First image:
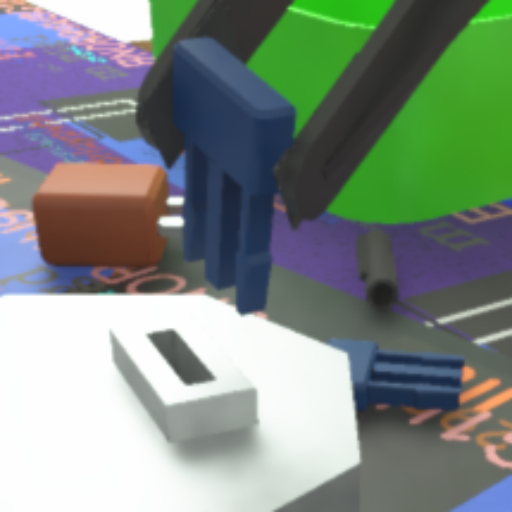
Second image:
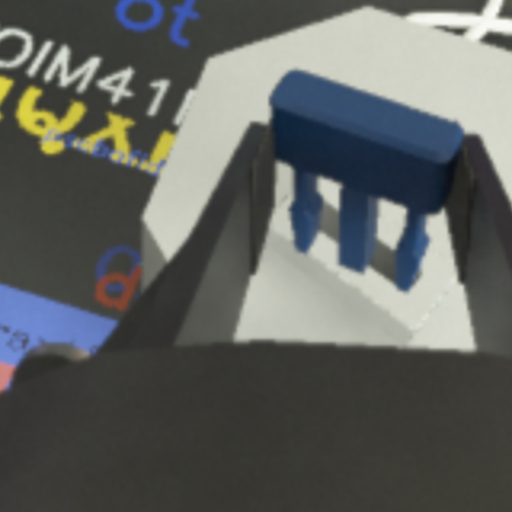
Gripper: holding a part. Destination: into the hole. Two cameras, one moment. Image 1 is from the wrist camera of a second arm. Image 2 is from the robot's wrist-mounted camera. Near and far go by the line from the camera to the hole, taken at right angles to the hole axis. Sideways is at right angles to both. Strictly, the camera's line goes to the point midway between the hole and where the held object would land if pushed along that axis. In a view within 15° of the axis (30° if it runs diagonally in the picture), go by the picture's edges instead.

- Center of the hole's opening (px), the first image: (179, 355)
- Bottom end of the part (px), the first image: (223, 282)
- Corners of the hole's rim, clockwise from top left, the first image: (142, 333), (174, 327), (218, 380), (184, 386)
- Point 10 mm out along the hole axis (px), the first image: (175, 307)
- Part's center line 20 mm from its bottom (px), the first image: (228, 185)
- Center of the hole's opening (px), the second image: (363, 245)
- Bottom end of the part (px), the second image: (356, 259)
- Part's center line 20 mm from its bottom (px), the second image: (360, 193)
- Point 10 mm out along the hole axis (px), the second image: (374, 220)
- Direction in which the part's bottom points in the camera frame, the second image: [-0.03, 0.59, 0.81]
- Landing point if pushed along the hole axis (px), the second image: (343, 289)
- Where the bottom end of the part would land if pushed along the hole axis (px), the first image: (226, 341)
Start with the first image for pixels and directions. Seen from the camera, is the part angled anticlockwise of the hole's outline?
Yes
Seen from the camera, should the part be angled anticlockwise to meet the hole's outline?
No
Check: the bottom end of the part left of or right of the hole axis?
Right
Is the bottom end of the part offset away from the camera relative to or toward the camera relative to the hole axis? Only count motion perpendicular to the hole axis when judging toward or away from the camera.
Away
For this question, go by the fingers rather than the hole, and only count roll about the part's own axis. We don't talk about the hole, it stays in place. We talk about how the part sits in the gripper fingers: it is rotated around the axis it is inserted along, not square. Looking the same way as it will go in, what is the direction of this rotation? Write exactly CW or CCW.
CW
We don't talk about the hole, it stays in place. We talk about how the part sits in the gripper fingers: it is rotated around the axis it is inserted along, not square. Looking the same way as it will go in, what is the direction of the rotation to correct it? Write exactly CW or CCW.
CCW
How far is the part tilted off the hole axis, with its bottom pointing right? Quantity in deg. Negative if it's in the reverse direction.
-5
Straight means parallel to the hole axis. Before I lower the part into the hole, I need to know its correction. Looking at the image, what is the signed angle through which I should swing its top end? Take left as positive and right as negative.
5°
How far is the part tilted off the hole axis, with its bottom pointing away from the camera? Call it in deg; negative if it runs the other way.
11
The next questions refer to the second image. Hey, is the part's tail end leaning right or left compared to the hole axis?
Left
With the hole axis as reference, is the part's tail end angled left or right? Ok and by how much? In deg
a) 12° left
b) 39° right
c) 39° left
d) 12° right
a
